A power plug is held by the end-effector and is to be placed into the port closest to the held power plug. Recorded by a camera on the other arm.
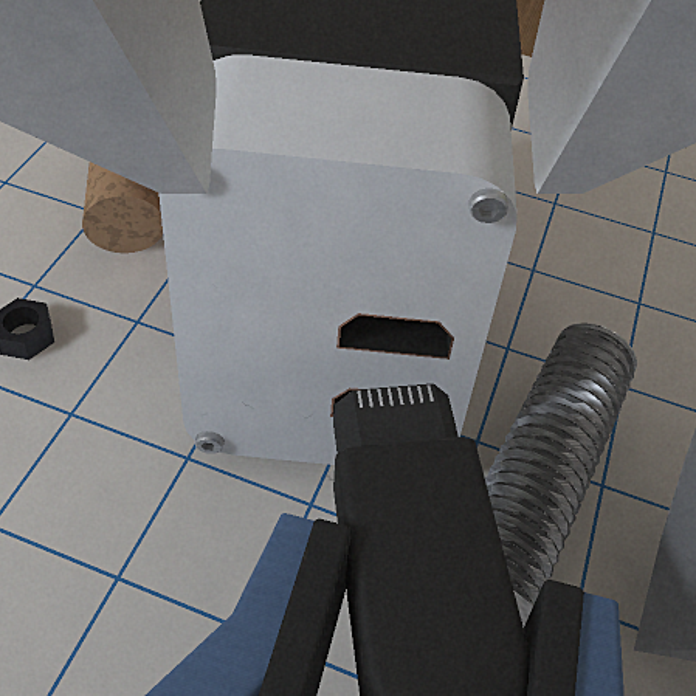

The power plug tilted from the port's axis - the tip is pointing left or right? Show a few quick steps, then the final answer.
Tip at (391, 402)
30 mm back along its center line: (421, 561)
If it were straight, that would be at (382, 563)
The difference has a component of 39.4 px right
At about 6.44 px/mm, that's 39.4 / 6.44 = 6.1 mm
Its tail end leans asin(6.1 / 30) = 12° that way, so its tip points left
Answer: left

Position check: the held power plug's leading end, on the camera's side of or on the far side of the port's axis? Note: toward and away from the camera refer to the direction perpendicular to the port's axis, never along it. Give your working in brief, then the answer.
Tip at (391, 402), port at (395, 335)
Gap along the axis ≈ 13.5 mm
Pushed straight in, it lands at (394, 342)
Its miss has a component of 6.7 px away from the camera
Scale that way ≈ 3.35 px/mm
Offset = 6.7 / 3.35 = 2.0 mm
Answer: far side
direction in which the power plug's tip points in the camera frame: [-0.14, -0.70, 0.70]
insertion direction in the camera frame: [0.06, -0.70, 0.71]
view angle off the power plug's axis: 56°
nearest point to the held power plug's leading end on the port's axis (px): (392, 395)
